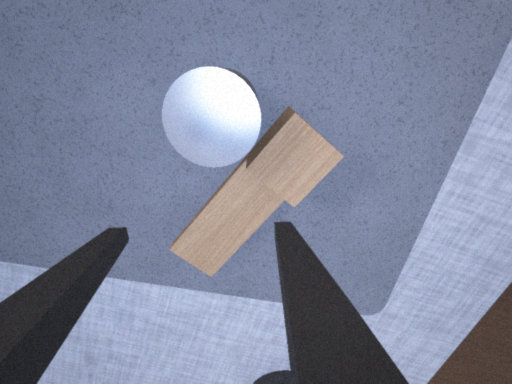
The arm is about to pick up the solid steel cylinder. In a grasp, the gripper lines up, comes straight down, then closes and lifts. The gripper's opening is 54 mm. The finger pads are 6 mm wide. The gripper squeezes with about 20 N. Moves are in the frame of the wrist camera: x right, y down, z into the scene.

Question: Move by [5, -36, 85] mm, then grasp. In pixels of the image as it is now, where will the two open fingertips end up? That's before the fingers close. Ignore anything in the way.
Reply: [192, 160] and [274, 157]

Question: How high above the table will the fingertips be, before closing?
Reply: 58 mm

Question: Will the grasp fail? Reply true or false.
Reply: true

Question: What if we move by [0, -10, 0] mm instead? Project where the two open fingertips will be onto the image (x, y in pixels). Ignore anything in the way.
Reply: [127, 205] and [274, 200]

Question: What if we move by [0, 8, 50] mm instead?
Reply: [168, 234] and [268, 231]

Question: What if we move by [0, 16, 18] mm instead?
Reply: [146, 263] and [271, 259]

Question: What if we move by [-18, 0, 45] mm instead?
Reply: [131, 221] and [234, 217]
